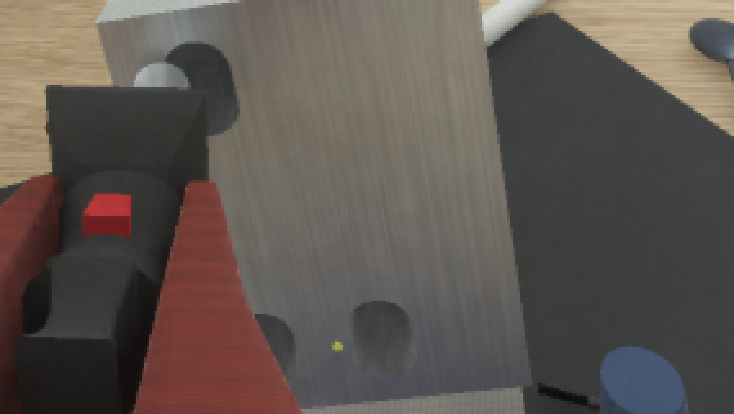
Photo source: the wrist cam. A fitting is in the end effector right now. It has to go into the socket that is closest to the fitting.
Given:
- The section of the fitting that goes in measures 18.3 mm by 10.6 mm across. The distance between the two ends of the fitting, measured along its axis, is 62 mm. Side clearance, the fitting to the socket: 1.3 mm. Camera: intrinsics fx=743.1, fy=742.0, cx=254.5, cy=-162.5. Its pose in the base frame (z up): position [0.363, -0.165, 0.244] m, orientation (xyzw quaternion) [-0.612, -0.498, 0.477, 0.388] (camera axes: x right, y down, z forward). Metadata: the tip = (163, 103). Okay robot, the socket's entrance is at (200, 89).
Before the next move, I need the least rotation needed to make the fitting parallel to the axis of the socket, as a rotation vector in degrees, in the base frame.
[0, 2, -1]
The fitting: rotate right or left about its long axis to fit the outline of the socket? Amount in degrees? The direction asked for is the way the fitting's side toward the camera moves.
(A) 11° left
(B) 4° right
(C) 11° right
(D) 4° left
A
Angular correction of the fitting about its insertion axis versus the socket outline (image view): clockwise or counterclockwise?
counterclockwise
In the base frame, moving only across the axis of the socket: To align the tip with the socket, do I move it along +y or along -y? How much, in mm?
+y, 7.2 mm
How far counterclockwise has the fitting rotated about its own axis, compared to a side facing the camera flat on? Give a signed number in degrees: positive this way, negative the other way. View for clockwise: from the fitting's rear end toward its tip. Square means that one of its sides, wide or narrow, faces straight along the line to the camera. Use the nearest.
16
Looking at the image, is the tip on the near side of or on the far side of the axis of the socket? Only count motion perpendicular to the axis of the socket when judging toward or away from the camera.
Far side
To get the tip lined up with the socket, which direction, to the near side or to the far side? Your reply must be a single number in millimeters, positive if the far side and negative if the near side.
-3.5
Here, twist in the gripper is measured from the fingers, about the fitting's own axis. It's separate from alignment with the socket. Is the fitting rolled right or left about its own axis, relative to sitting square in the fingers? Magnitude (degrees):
0°
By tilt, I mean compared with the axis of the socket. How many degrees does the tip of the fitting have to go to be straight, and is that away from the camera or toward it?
2°, toward the camera
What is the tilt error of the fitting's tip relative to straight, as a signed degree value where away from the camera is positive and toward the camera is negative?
+2°
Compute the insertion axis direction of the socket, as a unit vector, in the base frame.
[-0.99, 0.11, 0.00]
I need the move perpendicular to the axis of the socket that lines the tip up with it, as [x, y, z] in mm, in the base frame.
[0.8, 7.2, 0.5]
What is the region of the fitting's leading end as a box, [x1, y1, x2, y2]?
[136, 63, 189, 143]
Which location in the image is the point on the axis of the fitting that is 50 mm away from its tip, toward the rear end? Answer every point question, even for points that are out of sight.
(97, 332)
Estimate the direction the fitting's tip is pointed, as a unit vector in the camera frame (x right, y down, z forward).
[0.05, -0.23, 0.97]
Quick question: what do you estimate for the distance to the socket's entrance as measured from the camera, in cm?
15.1 cm
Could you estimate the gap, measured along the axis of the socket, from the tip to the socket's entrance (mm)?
1.9 mm
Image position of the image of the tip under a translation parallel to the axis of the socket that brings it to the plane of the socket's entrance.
(165, 97)
